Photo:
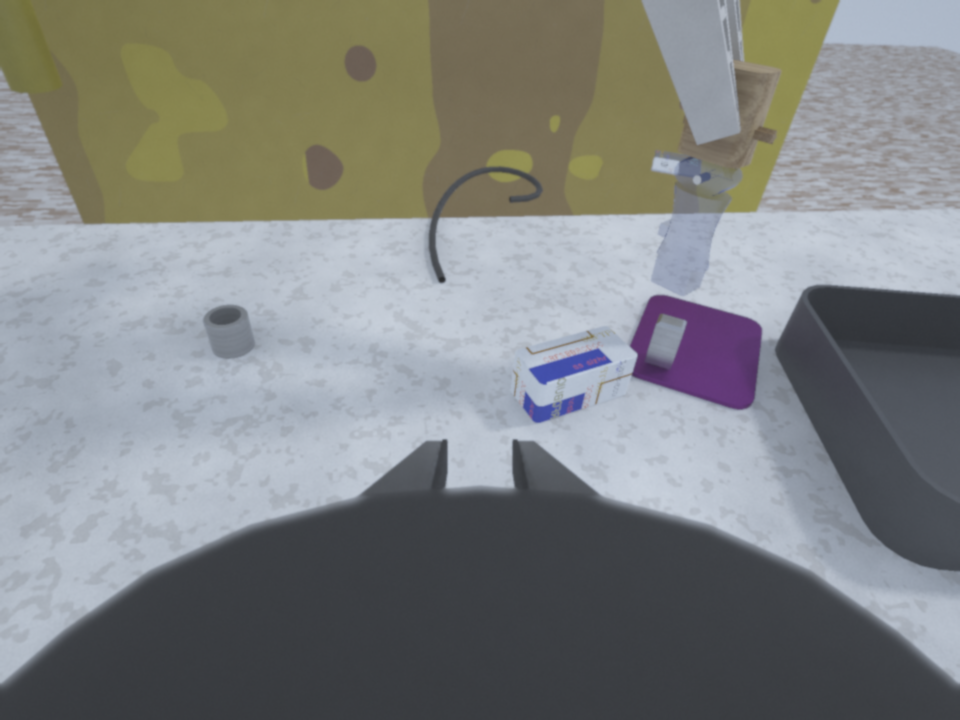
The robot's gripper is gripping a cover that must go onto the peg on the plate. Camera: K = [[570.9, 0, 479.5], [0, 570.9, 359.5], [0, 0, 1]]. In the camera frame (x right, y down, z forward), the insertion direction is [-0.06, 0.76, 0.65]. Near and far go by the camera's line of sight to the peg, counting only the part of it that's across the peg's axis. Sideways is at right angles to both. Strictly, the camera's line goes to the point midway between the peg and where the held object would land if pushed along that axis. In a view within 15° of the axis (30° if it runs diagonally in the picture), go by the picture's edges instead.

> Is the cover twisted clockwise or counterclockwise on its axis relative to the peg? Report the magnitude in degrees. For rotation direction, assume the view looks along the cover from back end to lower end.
24.2° clockwise
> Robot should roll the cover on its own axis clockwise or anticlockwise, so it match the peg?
anticlockwise
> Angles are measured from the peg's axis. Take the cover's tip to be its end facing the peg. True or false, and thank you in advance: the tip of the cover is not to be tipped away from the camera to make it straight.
False
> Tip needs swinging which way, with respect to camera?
Away from the camera.
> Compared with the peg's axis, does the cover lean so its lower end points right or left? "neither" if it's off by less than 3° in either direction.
neither
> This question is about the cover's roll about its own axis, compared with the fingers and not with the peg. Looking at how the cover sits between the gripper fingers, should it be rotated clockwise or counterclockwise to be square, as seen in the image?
Counterclockwise
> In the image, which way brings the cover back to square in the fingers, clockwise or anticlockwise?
anticlockwise
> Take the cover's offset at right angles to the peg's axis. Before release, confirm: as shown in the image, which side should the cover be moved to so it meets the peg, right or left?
Right
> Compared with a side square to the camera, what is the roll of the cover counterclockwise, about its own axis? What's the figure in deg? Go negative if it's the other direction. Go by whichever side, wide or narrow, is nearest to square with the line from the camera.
-25.7
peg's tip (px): [672, 320]
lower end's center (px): [674, 284]
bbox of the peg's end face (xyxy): [660, 314, 684, 327]
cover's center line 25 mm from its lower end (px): [690, 231]
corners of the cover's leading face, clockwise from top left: [649, 281], [667, 271], [700, 287], [683, 297]
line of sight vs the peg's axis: 57.0°
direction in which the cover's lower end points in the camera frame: [-0.05, 0.79, 0.61]
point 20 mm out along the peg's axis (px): [684, 284]
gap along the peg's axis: 1.88 cm
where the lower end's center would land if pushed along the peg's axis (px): [663, 318]
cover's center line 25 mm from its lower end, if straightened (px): [691, 233]
